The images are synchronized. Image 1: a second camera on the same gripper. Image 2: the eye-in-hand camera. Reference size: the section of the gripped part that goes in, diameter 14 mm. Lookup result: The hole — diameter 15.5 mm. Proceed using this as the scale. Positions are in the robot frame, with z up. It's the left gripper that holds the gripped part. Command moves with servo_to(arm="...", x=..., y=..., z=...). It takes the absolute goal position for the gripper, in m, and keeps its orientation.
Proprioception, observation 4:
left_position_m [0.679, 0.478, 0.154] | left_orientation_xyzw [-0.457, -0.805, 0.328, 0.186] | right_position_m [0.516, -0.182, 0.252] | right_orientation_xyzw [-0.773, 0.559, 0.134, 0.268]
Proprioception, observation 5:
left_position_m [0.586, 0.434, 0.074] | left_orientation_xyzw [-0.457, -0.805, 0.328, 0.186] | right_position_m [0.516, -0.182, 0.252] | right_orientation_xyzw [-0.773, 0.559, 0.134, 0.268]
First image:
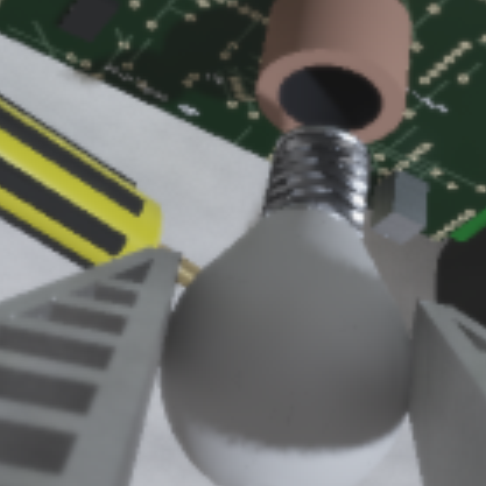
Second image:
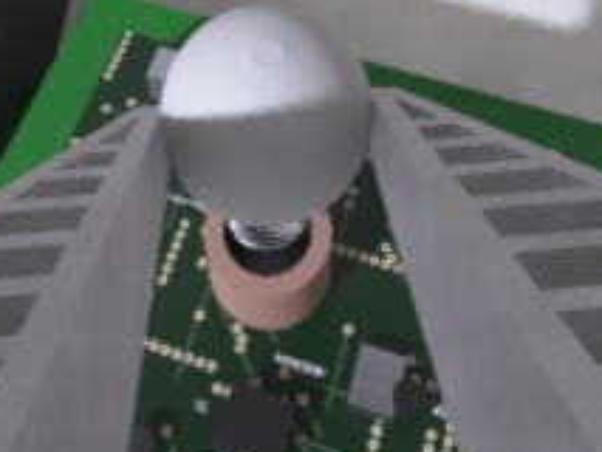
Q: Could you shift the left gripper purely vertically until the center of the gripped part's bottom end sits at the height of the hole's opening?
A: servo_to(arm="left", x=0.586, y=0.434, z=0.063)
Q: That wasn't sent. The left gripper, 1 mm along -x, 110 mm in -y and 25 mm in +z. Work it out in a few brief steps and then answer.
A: Now at [0.586, 0.434, 0.074]
Move by [-0.001, -0.110, 0.025]
x: 0.586 - 0.001 = 0.585
y: 0.434 - 0.110 = 0.324
z: 0.074 + 0.025 = 0.099
Answer: servo_to(arm="left", x=0.585, y=0.324, z=0.099)
